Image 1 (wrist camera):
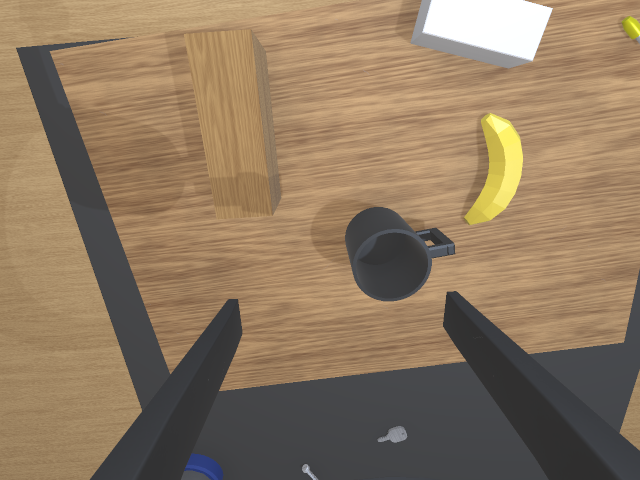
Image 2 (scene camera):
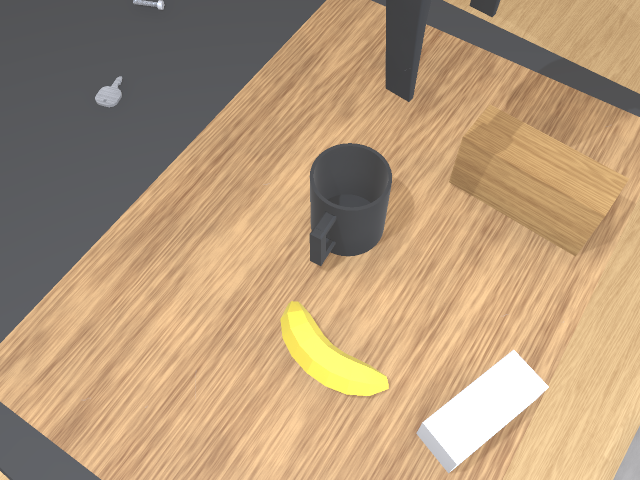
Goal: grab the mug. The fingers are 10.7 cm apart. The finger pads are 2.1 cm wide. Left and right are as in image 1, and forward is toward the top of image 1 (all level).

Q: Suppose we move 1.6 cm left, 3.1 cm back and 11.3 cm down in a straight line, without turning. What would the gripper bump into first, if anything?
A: Nothing
